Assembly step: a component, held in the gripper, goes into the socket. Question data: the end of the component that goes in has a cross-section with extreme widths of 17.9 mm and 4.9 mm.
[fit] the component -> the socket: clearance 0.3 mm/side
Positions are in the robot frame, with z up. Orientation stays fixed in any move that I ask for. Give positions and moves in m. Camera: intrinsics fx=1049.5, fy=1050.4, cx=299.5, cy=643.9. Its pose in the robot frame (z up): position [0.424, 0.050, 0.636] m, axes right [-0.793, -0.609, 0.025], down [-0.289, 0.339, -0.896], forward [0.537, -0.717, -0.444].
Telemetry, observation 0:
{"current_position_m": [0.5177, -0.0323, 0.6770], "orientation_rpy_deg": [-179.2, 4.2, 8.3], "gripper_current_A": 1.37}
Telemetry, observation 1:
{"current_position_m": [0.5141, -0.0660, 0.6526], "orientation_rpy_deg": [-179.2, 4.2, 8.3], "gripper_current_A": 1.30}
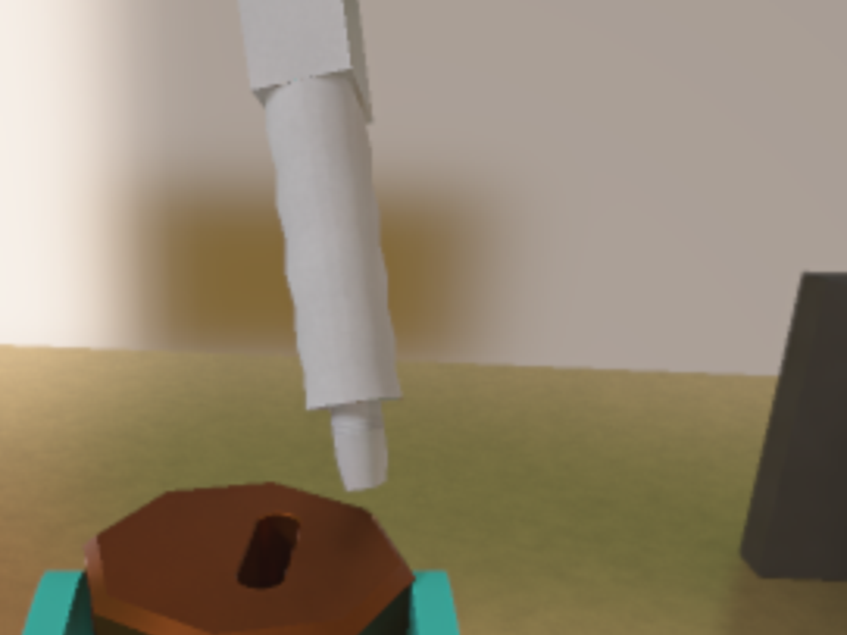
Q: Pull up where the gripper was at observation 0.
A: [0.5177, -0.0323, 0.6770]
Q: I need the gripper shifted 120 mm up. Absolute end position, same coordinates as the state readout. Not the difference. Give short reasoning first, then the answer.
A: Now at [0.5141, -0.0660, 0.6526]
Move by [0.0000, 0.0000, 0.1200]
x: 0.5141 + 0.0000 = 0.5141
y: -0.0660 + 0.0000 = -0.0660
z: 0.6526 + 0.1200 = 0.7726
So: [0.5141, -0.0660, 0.7726]
